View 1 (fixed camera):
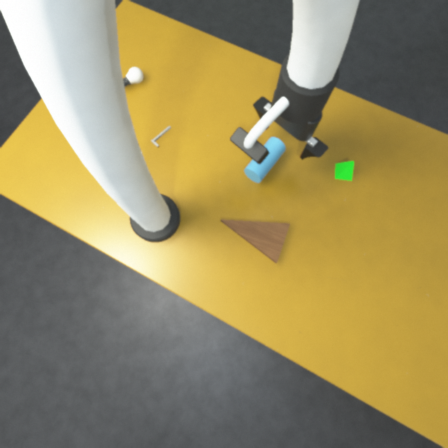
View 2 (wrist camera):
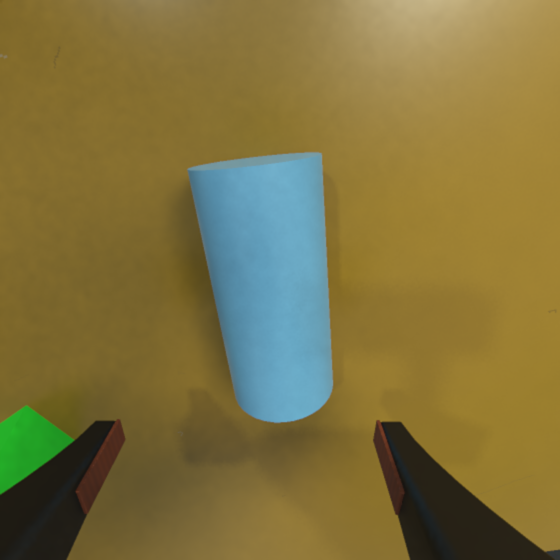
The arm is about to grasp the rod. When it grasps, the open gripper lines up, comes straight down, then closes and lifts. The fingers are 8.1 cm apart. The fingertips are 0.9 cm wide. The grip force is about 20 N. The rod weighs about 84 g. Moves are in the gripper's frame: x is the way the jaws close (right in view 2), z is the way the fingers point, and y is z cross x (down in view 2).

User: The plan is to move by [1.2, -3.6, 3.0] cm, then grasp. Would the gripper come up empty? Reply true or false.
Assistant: false

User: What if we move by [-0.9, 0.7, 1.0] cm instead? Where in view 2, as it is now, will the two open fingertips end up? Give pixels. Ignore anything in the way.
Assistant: [116, 420] and [340, 421]

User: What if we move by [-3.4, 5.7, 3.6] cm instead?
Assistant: [109, 452] and [272, 452]

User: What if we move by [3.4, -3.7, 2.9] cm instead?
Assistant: [233, 287] and [459, 288]
